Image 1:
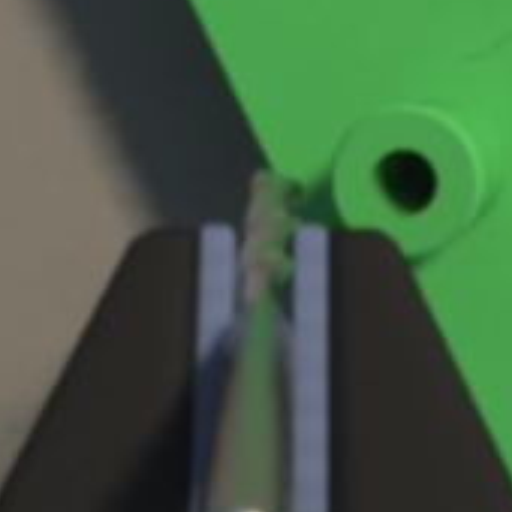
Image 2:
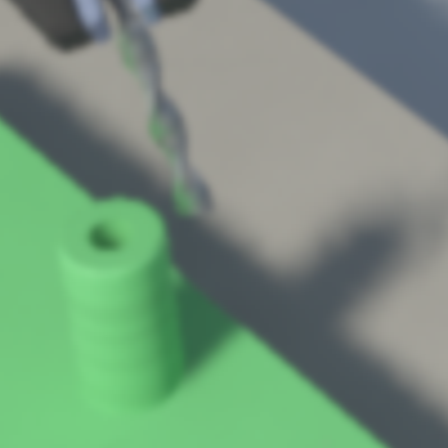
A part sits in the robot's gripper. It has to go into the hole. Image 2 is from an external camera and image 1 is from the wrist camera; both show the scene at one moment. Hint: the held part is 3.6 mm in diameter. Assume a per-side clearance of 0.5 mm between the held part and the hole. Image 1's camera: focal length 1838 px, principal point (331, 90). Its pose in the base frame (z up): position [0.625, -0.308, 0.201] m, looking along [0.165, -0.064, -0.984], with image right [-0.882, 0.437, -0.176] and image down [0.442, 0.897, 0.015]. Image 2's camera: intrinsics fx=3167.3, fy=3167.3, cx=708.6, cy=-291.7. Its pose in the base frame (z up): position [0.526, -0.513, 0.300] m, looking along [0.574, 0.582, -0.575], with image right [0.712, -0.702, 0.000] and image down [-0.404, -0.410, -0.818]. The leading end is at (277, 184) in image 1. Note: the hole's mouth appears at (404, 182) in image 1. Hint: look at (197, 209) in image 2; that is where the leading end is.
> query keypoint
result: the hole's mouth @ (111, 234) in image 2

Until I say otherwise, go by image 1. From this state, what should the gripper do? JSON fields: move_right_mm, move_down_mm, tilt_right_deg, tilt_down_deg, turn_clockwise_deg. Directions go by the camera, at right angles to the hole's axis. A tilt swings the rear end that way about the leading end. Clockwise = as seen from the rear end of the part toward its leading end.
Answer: {"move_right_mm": 8.8, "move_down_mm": -0.2, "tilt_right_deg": -10, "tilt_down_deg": -11, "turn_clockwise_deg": 0}

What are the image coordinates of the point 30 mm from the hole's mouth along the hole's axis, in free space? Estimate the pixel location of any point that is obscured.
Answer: (326, 219)

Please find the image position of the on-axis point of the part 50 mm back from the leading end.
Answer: (244, 482)

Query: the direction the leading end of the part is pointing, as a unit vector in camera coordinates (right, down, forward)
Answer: [0.00, -0.21, 0.98]

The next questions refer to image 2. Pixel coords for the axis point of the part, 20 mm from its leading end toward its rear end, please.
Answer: (137, 47)

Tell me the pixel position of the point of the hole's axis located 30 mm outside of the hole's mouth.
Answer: (76, 5)

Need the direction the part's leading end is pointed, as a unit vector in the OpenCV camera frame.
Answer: [0.22, 0.86, 0.45]

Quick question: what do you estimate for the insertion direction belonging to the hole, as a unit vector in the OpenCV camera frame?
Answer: [0.00, 0.82, 0.58]

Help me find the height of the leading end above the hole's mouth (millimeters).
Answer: 0.6 mm

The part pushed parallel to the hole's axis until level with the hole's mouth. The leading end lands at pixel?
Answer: (198, 214)

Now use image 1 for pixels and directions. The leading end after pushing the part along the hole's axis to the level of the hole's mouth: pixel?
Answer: (279, 183)
